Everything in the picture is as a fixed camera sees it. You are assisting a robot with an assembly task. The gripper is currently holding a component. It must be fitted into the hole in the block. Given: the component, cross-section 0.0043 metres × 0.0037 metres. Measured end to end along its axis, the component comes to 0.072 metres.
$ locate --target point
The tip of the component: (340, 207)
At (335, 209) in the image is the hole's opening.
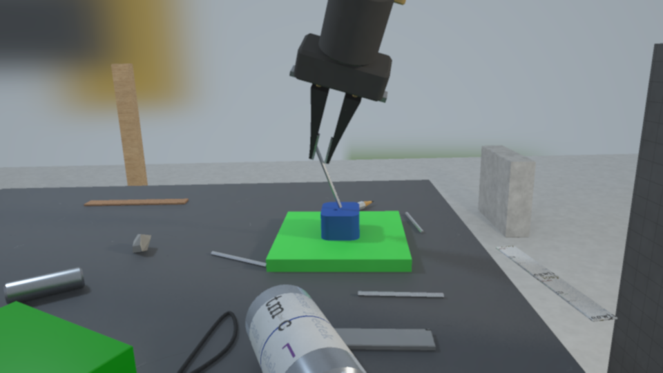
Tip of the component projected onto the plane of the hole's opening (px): (340, 209)
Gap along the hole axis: 1.9 mm
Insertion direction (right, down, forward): [0.02, 0.97, 0.25]
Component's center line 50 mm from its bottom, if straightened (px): (339, 162)

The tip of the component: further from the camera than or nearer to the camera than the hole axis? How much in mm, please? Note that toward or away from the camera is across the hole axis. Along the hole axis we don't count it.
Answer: Hard to tell from this view: somewhere between 5.0 mm nearer and 11.0 mm further. I'd look again from closer, or from another side.
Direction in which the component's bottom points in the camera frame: [0.37, 0.91, 0.20]
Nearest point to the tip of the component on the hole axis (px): (335, 208)
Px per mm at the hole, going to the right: 0.9
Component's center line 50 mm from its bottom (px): (323, 165)

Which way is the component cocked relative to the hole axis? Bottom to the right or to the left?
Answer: Right

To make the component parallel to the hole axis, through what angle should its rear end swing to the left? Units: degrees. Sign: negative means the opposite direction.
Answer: -20
